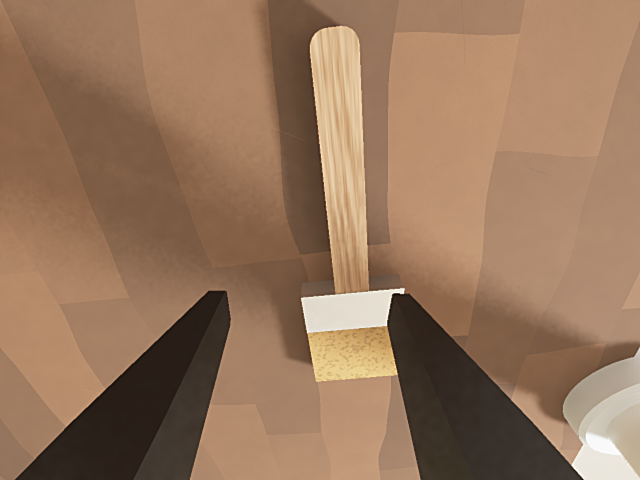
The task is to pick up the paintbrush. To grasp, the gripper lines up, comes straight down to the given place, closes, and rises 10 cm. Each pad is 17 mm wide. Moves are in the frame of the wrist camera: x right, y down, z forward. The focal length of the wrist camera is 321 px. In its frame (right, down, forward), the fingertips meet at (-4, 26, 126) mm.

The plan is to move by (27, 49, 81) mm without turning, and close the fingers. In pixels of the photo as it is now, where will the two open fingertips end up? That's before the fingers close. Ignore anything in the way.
(307, 355) and (404, 356)

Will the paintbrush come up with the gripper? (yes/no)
yes

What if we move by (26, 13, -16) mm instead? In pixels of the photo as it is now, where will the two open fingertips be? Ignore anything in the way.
(291, 352) and (473, 354)

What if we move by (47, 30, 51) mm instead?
(340, 341) and (453, 343)
